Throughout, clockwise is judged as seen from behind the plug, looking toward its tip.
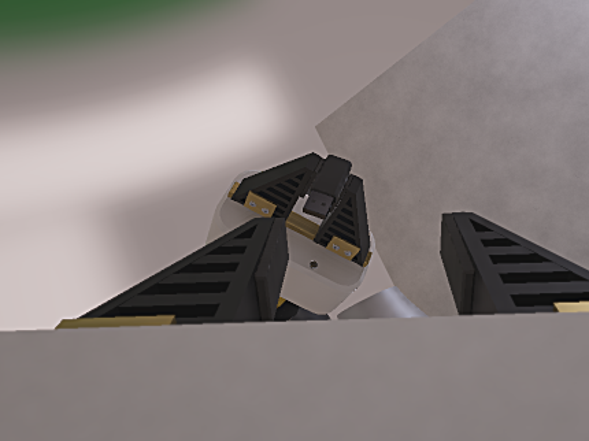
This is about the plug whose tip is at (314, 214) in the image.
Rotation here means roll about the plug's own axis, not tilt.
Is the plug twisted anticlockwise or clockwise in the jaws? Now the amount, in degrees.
clockwise, 15.4°
